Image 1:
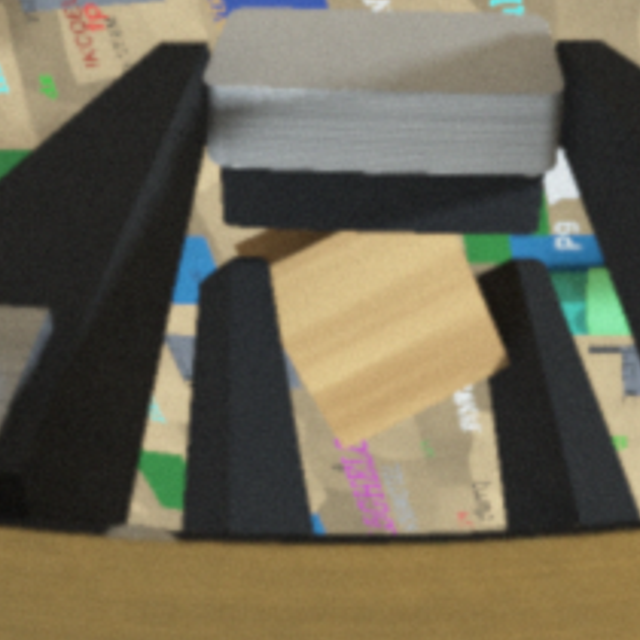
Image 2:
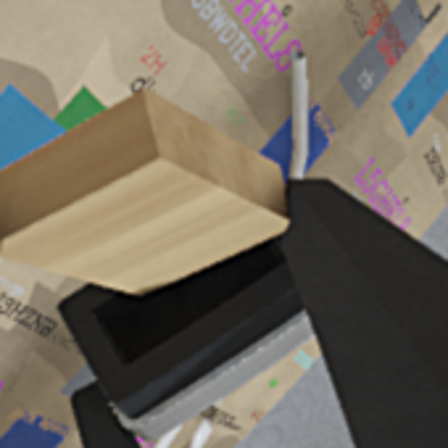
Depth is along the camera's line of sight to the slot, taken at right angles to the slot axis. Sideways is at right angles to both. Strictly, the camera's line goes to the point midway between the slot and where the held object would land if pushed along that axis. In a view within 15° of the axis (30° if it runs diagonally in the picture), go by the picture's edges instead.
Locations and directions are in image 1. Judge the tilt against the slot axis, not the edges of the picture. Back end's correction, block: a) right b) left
b
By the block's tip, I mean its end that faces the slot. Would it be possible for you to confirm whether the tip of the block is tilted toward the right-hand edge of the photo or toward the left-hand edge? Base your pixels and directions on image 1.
It is tilted toward the left-hand edge.
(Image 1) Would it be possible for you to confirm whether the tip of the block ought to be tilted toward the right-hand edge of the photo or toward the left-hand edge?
It ought to be tilted toward the right-hand edge.
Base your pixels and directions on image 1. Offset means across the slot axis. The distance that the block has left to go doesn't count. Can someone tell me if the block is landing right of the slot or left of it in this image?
It's landing left of it.
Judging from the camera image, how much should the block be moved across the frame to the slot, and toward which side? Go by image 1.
8 mm toward the right
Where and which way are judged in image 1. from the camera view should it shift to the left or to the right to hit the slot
to the right
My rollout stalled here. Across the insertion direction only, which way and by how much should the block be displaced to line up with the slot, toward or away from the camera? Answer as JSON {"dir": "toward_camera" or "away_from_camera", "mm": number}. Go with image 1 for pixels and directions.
{"dir": "toward_camera", "mm": 3}
